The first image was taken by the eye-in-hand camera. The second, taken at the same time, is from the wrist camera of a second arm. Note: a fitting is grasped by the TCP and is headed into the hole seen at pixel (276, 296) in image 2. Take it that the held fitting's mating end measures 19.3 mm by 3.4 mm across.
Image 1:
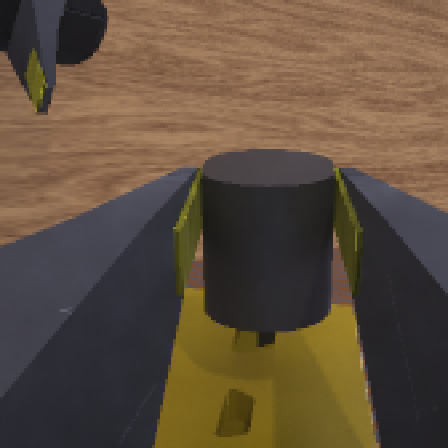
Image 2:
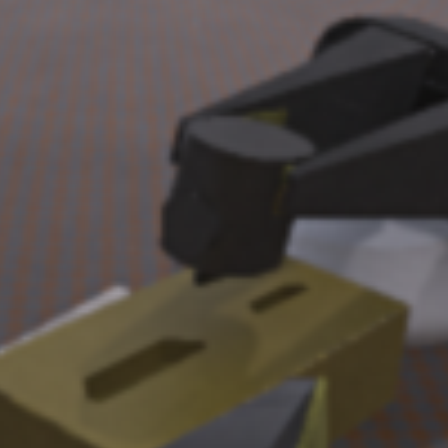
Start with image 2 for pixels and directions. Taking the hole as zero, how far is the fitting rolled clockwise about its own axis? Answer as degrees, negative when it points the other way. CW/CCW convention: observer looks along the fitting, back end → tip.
-1

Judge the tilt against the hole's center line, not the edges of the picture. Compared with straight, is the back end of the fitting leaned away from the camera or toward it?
Away from the camera

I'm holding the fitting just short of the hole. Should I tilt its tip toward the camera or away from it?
Away from the camera.

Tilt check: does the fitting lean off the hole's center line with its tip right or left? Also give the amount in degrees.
left, 8°

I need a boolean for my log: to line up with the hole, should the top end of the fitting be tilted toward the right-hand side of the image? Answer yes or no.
no

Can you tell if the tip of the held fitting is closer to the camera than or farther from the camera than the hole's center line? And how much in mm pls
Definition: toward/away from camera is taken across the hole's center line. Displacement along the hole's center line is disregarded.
closer, 14.7 mm

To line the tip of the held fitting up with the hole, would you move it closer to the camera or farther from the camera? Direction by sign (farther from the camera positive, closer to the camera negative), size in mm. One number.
14.7
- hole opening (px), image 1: x=236, y=412
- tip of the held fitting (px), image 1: x=267, y=327
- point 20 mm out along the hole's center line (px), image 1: x=245, y=313
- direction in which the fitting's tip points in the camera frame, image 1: [-0.01, 0.98, 0.22]
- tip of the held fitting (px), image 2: x=216, y=277
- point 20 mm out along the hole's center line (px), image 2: x=284, y=223
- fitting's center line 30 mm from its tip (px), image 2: x=246, y=157
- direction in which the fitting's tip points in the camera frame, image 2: [-0.29, 0.87, 0.41]
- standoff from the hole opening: 10.7 mm
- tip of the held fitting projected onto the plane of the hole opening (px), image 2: x=212, y=317
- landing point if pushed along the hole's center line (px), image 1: x=263, y=374

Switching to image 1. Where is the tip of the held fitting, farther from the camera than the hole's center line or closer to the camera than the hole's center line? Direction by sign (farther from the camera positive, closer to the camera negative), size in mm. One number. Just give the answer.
20.5

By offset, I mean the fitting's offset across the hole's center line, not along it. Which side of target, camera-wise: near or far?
Far.

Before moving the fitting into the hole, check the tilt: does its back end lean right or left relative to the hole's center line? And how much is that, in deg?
left, 5°

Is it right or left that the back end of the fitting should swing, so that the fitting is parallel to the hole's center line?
right
